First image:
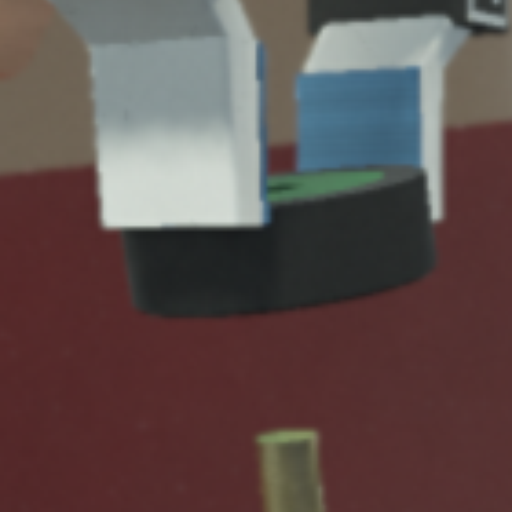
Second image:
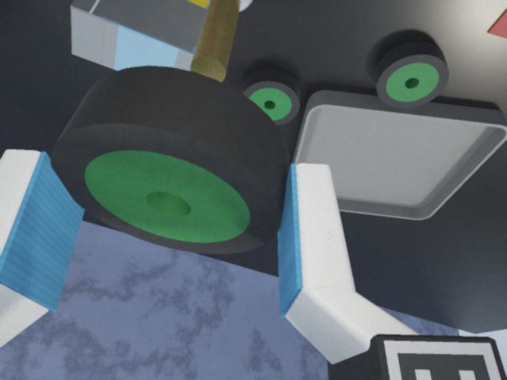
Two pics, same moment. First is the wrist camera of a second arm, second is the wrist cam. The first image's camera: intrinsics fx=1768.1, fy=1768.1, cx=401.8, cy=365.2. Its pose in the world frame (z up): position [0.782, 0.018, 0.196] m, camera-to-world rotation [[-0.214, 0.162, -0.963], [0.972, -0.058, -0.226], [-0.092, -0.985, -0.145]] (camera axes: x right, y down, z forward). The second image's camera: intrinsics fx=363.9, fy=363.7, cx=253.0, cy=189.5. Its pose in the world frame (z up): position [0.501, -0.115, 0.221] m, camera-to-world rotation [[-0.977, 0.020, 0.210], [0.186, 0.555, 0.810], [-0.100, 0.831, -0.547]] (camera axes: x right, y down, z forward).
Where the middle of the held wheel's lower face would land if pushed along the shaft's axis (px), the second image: [205, 80]
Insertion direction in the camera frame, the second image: [0.10, -0.83, 0.55]

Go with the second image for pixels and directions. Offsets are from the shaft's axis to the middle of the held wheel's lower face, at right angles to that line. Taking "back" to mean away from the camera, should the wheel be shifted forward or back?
forward

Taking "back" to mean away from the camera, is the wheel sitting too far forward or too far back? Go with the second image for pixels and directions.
too far back
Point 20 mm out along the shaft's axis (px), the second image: [192, 130]
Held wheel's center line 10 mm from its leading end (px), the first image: [276, 219]
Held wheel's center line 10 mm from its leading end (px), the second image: [175, 186]
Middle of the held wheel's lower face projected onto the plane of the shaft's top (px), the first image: [301, 437]
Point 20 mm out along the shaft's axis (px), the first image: [272, 305]
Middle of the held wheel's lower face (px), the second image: [188, 149]
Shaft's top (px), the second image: [207, 71]
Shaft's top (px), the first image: [286, 436]
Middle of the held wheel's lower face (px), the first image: [286, 286]

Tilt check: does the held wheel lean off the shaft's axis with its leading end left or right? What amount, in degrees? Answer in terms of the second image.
Right, 4 degrees

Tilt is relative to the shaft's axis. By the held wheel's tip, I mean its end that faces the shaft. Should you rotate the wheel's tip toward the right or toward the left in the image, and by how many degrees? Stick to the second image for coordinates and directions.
Toward the left, 4°

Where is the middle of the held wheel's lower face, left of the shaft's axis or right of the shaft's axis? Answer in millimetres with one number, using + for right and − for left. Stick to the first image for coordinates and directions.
2.3
